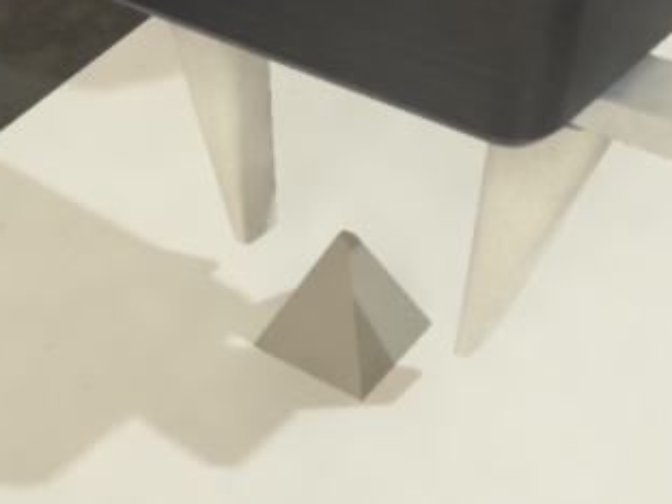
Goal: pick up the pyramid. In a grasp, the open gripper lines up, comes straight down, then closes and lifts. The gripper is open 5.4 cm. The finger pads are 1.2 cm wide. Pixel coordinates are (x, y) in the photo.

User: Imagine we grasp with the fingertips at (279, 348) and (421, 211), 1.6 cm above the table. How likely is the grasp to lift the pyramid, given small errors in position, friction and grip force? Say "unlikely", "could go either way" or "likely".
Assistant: likely
